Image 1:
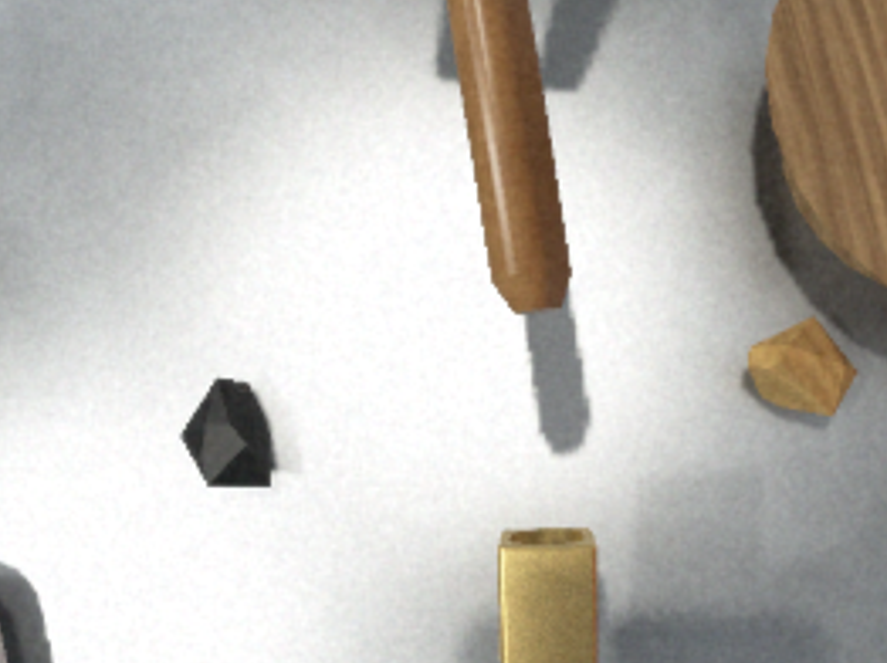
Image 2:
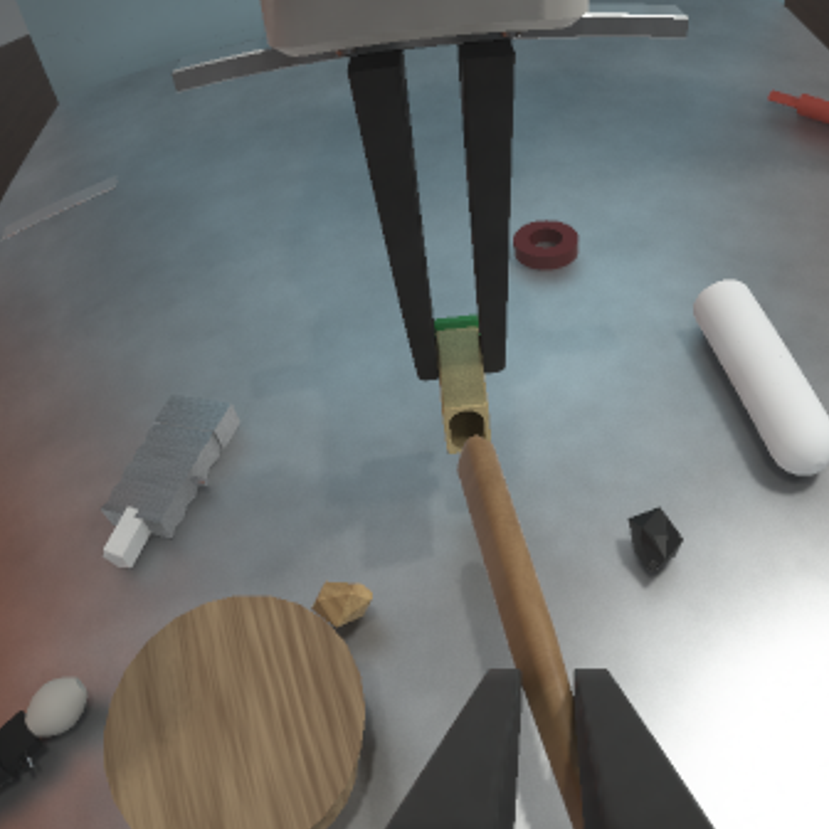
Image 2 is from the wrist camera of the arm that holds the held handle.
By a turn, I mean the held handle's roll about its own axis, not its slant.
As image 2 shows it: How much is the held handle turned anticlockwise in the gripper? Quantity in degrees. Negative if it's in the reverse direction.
-25
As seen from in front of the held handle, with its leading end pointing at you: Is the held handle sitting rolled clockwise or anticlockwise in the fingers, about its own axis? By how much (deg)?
25° anticlockwise
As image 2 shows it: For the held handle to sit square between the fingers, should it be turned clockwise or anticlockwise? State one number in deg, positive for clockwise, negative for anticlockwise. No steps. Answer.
-25
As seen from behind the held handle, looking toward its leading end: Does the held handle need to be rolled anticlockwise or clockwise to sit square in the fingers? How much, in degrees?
25° anticlockwise
